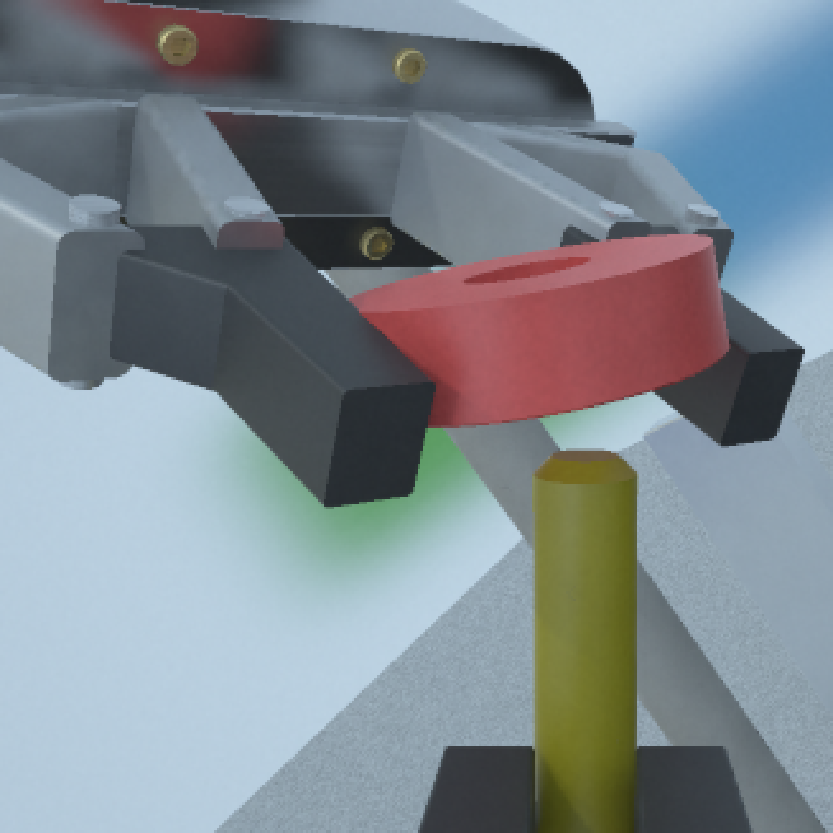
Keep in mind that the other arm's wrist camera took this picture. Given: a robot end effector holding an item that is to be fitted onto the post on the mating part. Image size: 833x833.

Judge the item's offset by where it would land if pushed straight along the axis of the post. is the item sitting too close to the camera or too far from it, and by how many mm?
too far from the camera, 8.2 mm
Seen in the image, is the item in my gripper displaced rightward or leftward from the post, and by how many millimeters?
Leftward, 4.0 mm
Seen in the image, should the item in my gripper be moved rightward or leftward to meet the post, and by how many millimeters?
Rightward, 4.0 mm
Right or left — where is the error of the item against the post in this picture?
Left
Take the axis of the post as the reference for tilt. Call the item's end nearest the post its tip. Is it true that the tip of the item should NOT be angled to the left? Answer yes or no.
no
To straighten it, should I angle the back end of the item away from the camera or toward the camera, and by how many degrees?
Away from the camera, 4 degrees
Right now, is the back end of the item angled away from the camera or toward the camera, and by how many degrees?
Toward the camera, 4 degrees
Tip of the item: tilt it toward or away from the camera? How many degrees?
Toward, 4°
